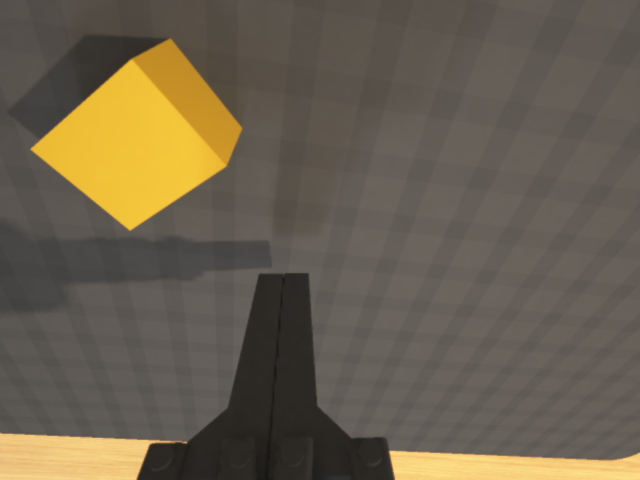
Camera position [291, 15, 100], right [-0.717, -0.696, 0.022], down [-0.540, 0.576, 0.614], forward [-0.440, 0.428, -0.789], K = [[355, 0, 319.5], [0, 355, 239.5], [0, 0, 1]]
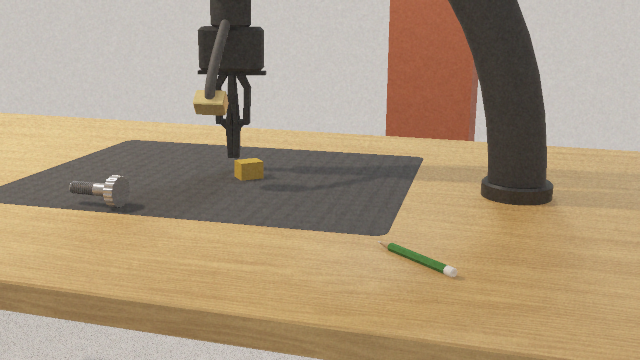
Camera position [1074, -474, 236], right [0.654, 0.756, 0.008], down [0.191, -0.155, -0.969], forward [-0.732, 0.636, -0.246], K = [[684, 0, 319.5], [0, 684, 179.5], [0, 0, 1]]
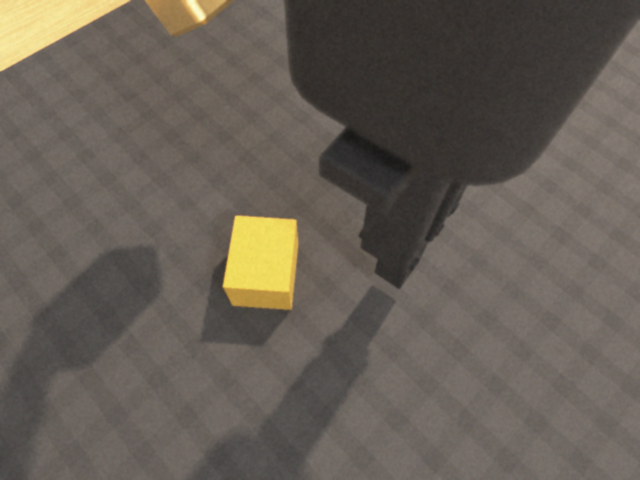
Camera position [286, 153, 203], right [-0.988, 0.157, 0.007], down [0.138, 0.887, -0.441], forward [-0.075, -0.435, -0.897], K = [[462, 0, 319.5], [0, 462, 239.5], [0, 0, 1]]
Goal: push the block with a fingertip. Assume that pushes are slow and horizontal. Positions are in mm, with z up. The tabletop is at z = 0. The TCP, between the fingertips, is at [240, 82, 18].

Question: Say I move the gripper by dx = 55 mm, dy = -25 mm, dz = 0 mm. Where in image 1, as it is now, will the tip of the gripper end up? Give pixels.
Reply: [172, 115]

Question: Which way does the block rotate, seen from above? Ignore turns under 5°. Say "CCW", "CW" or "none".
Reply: CCW
